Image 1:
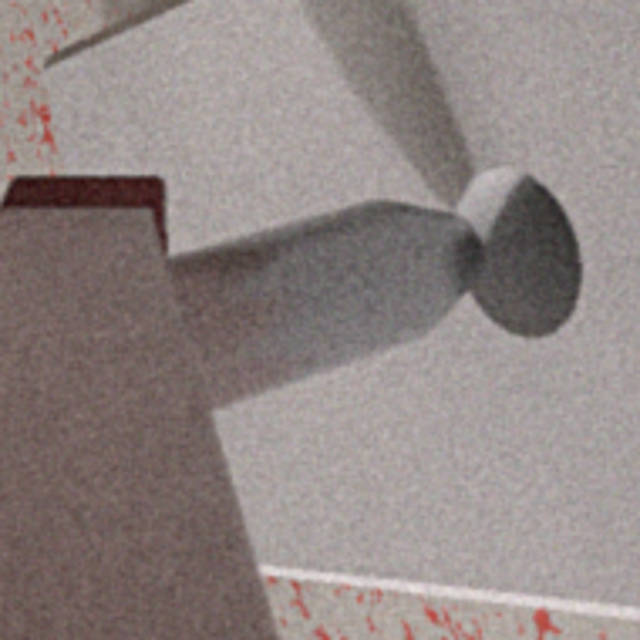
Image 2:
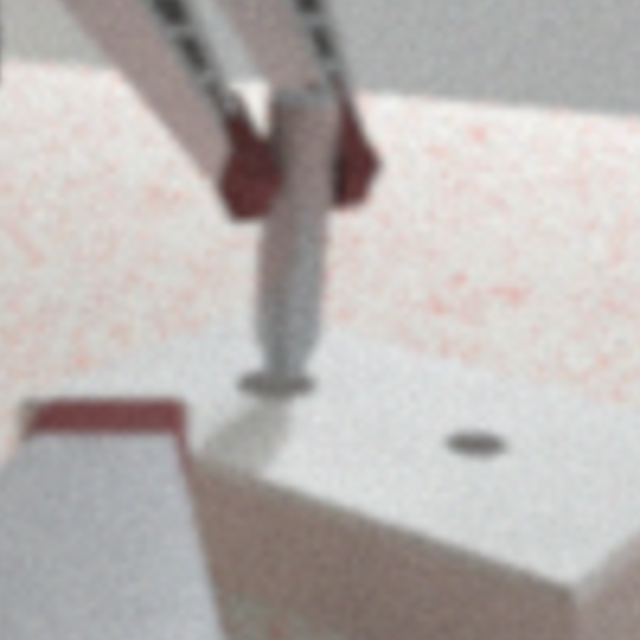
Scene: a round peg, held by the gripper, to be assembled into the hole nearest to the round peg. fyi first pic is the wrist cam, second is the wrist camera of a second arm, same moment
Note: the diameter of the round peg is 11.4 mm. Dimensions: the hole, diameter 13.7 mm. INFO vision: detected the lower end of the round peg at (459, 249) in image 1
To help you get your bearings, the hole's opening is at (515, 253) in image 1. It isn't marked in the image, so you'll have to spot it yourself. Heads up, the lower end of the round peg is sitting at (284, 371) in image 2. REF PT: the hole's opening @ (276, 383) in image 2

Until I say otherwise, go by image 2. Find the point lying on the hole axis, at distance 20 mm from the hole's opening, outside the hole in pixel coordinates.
(277, 268)
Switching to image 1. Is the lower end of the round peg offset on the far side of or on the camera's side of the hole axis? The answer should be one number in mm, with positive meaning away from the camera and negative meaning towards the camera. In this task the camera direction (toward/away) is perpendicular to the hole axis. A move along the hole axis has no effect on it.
+2.5
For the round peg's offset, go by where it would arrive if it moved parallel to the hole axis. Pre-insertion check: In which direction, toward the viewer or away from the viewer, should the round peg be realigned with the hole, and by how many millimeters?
Toward the viewer, 2.5 mm
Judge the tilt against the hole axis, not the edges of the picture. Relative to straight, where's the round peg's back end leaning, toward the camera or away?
It's leaning away from the camera.
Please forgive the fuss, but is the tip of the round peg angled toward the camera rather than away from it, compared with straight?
Yes
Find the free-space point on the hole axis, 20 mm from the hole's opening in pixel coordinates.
(317, 313)
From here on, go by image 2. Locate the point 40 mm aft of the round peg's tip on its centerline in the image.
(300, 133)
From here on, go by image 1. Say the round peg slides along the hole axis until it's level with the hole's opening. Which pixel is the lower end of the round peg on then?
(488, 241)
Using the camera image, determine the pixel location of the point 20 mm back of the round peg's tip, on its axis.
(250, 315)
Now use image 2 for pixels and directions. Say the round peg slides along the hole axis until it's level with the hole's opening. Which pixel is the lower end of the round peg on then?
(284, 389)
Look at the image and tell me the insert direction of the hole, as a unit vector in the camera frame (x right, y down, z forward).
[-0.01, 0.96, 0.29]
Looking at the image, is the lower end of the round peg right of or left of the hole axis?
right
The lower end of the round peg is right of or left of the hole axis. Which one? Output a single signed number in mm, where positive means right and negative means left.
+1.3
